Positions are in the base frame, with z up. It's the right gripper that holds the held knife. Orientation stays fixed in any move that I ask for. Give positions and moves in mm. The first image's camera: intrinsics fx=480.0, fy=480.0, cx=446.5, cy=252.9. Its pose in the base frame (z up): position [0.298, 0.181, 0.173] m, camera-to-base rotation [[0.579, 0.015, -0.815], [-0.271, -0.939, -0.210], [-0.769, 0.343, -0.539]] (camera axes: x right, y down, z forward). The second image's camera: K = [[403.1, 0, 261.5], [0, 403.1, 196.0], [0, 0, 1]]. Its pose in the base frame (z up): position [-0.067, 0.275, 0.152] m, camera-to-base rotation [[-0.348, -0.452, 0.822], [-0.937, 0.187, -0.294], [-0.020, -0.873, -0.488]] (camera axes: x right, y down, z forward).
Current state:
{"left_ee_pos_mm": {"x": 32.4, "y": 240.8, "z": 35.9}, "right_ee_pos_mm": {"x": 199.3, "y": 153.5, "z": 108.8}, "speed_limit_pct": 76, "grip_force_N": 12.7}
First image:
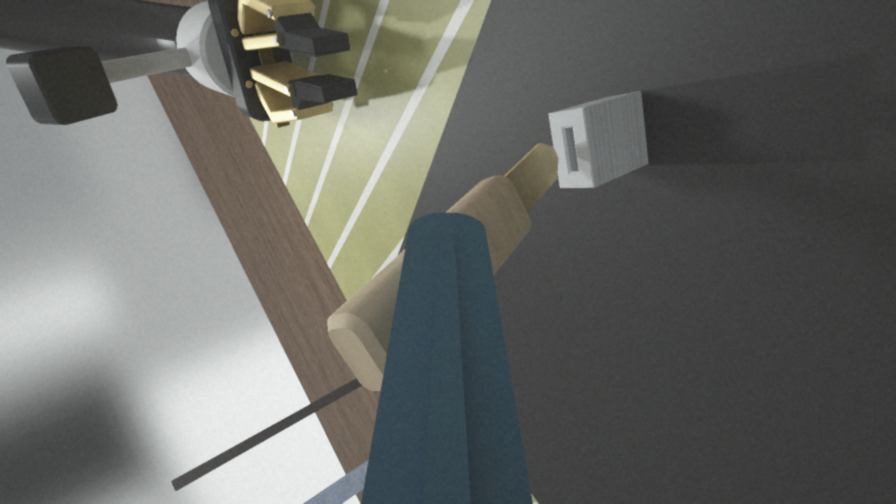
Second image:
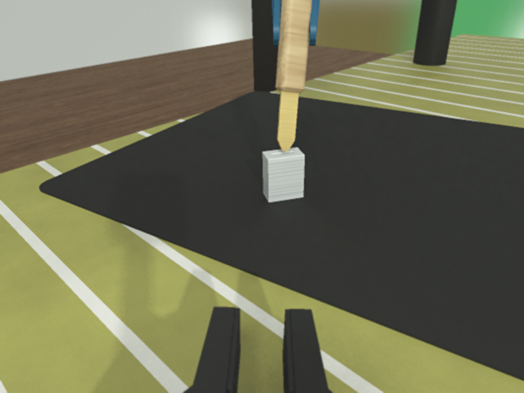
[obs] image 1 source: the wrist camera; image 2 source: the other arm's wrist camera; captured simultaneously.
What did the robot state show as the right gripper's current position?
{"x": 199.3, "y": 153.5, "z": 108.8}

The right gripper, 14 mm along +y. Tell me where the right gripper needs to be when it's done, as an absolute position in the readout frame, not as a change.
{"x": 199.3, "y": 167.5, "z": 108.8}
